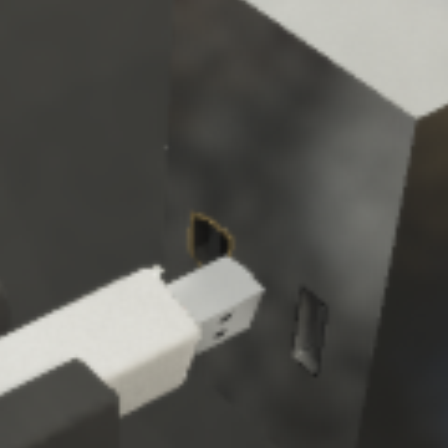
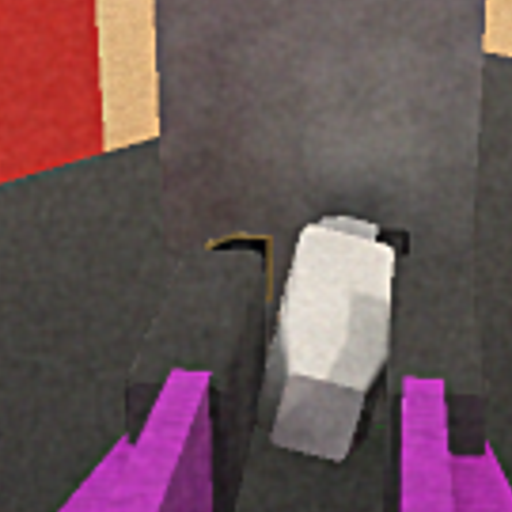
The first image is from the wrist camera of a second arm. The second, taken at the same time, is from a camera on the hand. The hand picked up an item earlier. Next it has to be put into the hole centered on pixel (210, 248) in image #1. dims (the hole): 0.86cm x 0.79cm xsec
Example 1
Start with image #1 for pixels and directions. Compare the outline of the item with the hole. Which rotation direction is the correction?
Counterclockwise

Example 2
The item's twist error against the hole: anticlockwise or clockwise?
The twist error is clockwise.

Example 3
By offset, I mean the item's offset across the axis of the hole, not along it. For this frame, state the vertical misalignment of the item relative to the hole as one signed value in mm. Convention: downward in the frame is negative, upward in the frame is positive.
-6.6 mm

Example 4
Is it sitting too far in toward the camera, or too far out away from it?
Too far in toward the camera

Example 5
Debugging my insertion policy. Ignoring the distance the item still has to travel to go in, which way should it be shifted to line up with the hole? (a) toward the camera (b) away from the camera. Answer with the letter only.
b

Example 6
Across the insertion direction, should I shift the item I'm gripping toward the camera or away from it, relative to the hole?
I should shift it away from the camera.
